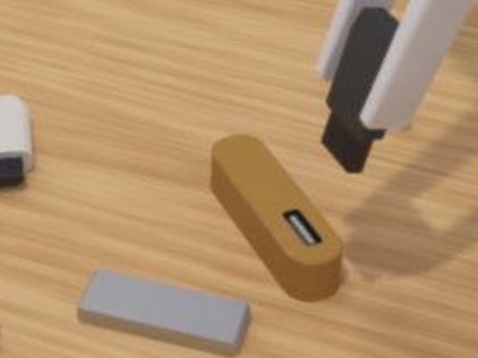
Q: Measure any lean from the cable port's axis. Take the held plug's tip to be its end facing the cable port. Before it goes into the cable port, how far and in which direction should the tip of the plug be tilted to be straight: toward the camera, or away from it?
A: 7° away from the camera

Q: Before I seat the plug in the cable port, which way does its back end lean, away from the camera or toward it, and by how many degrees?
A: Away from the camera, by 7 degrees.

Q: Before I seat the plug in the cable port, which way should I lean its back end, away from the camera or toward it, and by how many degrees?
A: Toward the camera, by 7 degrees.

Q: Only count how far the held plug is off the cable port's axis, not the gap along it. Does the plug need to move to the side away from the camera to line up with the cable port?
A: Yes

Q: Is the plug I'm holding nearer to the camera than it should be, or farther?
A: It's nearer than it should be.

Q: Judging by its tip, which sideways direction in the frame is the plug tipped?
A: Left

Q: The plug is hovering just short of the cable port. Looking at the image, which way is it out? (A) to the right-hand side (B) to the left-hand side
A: A

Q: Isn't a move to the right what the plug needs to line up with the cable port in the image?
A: No

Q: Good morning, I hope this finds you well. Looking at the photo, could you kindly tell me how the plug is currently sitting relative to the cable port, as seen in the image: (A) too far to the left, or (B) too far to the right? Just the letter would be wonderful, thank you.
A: B
